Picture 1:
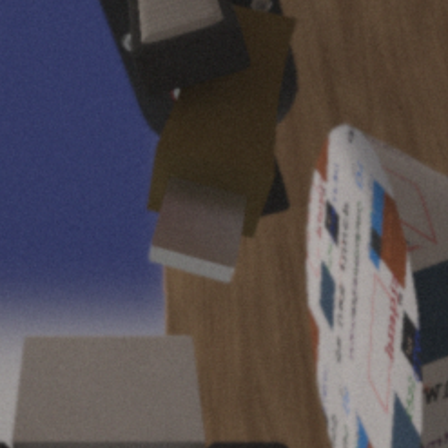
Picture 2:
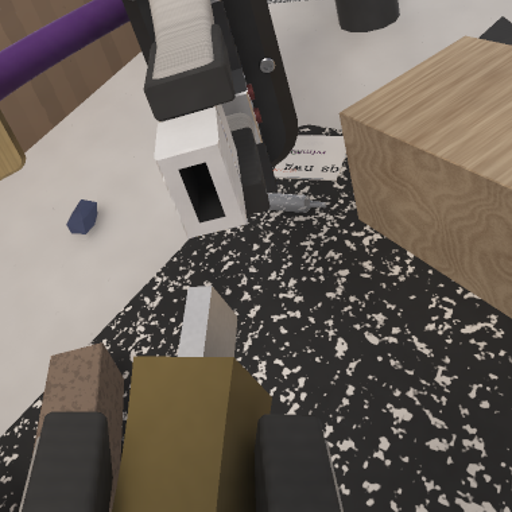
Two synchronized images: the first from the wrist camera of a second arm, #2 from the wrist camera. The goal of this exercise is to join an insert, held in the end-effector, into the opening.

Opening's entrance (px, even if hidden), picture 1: (108, 367)
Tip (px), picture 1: (190, 264)
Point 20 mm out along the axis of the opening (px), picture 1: (108, 237)
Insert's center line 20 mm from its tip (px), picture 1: (217, 143)
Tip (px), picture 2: (213, 301)
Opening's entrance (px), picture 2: (202, 193)
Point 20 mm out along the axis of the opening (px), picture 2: (206, 284)
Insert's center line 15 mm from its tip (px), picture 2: (200, 410)
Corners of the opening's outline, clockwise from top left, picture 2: (178, 169), (205, 162), (225, 216), (199, 223)
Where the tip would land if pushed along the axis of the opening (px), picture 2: (210, 241)
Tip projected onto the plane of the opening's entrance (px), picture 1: (203, 356)

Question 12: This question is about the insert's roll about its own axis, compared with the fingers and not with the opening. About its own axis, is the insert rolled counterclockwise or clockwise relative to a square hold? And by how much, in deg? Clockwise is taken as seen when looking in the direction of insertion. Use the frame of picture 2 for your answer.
25.0 degrees counterclockwise

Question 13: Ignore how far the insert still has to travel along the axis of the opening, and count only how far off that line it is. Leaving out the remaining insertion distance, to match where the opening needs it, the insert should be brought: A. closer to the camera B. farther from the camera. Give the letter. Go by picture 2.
A

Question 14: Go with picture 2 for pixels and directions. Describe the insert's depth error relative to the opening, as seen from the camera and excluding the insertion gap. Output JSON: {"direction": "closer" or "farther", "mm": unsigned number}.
{"direction": "farther", "mm": 10.2}

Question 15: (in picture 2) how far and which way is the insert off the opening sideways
1.0 mm right

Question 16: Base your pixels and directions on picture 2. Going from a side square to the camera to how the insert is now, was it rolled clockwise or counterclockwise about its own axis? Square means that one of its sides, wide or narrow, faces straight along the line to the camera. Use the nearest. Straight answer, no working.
Counterclockwise

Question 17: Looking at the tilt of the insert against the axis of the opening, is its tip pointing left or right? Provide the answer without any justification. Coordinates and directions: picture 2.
Right

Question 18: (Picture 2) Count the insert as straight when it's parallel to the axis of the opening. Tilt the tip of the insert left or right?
Left

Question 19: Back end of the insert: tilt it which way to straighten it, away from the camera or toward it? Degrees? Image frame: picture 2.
Toward the camera, 19.3°

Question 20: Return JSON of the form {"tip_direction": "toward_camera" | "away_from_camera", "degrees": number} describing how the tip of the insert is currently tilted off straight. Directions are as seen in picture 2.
{"tip_direction": "toward_camera", "degrees": 19.3}

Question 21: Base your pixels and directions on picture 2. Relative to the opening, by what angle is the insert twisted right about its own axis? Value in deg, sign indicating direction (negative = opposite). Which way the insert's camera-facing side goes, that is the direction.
-5.0

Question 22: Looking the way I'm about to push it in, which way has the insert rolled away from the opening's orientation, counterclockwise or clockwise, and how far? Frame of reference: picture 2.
Counterclockwise, 5.0°.
